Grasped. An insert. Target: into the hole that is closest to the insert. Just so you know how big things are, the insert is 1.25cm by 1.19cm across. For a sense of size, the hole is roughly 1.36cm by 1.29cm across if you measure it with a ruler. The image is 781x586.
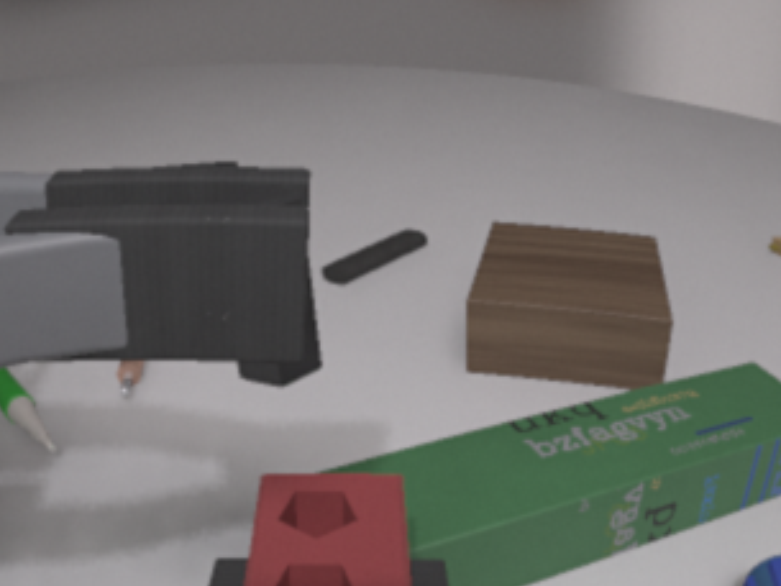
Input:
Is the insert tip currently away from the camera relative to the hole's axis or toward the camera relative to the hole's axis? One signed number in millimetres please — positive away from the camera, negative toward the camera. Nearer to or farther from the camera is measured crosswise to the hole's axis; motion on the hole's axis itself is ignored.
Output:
1
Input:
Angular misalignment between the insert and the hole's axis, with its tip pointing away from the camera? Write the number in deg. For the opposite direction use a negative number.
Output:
-1.8
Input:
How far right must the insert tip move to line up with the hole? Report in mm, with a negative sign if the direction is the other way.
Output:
5
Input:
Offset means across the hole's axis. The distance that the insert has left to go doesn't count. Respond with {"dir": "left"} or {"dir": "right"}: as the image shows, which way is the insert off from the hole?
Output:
{"dir": "left"}
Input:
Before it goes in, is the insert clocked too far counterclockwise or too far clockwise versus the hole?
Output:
counterclockwise
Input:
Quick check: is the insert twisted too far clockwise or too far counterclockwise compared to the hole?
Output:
counterclockwise
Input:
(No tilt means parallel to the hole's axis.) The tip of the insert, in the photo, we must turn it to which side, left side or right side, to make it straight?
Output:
left
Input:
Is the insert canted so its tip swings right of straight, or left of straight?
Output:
Right
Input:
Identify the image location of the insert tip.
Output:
(281,371)
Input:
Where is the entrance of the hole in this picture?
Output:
(317,511)
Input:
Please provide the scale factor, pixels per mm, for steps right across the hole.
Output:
5.9
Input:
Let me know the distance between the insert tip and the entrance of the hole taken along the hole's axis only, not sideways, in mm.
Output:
27 mm
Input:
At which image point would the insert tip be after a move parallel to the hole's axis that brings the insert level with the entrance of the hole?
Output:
(289,511)
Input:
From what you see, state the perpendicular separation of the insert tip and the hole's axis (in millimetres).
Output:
5 mm
